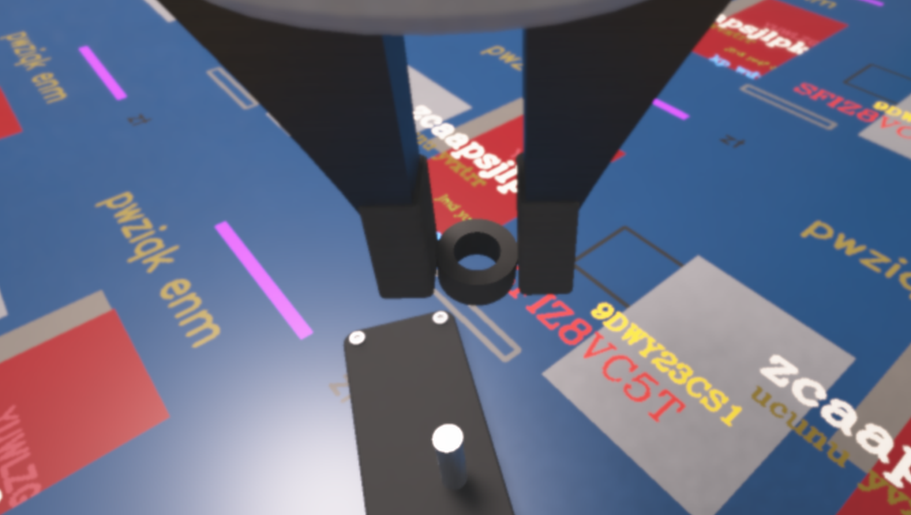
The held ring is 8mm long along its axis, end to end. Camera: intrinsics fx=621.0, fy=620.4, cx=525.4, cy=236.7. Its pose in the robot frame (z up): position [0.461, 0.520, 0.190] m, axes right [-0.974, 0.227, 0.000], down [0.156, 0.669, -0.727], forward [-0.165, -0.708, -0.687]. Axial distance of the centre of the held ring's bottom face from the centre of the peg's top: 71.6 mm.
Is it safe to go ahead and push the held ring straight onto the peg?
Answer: Not yet. Tilt the held ring's top 2° left and 10° to the far side, pivoting on its bottom. Shift the held ring 11.5 mm left and 5.8 mm to the far side. Then guide it straight on.

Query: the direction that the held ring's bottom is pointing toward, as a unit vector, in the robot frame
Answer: [0.03, -0.17, -0.98]

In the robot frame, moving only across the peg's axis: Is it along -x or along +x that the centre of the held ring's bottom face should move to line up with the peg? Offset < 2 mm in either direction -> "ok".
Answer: +x

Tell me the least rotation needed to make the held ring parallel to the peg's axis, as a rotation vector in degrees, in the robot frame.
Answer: [10, 2, 0]

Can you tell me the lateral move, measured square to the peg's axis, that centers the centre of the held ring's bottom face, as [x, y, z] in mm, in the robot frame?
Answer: [11.2, -6.4, 0.0]

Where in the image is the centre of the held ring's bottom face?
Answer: (476, 273)

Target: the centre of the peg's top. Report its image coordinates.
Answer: (447, 437)

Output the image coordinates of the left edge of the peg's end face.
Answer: (433, 440)

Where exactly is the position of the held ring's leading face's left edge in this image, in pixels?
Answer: (437, 277)

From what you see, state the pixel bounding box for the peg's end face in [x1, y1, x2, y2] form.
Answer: [433, 425, 462, 451]

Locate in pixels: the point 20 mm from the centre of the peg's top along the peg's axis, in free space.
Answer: (441, 399)

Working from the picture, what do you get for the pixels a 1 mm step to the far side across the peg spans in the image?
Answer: 3.2

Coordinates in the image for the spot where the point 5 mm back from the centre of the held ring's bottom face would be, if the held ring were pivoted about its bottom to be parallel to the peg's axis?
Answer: (475, 255)

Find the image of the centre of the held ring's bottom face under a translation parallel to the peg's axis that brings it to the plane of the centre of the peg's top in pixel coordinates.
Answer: (490, 450)
